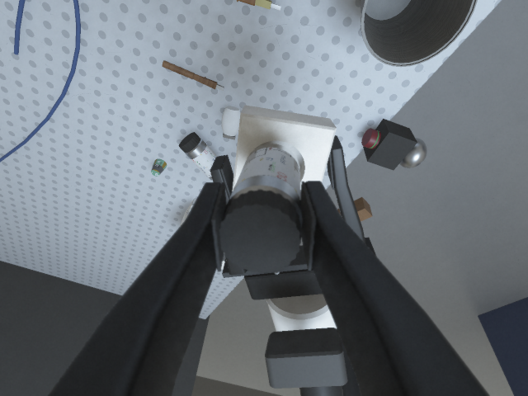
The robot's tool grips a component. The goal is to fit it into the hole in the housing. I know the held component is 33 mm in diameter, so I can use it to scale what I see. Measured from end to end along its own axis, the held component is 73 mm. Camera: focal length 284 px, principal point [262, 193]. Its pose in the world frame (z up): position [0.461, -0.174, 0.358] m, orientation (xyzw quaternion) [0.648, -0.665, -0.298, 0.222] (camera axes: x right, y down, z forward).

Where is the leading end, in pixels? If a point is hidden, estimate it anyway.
[272, 169]

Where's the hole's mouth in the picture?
[275, 169]

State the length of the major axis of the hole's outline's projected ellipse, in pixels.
59 px

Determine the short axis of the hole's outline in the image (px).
54 px

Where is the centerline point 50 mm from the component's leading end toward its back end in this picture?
[264, 210]

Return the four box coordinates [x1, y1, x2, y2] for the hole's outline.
[246, 140, 305, 194]

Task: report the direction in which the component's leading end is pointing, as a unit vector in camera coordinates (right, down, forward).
[0.10, -0.44, 0.89]

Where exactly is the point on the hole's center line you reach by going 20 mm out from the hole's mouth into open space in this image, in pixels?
[275, 182]

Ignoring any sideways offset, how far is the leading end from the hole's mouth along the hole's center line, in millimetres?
13 mm

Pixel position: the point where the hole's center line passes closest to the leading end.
[275, 177]

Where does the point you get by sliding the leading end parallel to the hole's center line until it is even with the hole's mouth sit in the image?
[272, 161]

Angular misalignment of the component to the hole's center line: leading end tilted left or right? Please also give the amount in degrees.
right, 3.0°

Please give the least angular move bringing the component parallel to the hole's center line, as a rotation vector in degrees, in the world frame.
[3, -2, -1]

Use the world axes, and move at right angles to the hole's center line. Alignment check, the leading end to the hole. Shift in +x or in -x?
-x

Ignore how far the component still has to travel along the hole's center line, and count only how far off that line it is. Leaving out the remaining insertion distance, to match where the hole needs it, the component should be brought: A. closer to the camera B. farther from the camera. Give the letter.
B

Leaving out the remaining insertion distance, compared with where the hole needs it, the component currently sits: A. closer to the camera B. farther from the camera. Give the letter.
A

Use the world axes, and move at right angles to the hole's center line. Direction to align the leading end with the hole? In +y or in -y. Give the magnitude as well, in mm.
-y, 2 mm

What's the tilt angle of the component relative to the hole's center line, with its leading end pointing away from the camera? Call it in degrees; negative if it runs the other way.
1.6

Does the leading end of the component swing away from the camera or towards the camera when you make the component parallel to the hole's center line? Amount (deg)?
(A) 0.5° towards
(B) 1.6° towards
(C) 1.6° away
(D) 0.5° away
B

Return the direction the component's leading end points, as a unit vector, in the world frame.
[-0.29, 0.01, -0.96]

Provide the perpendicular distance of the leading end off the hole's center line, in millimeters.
6 mm
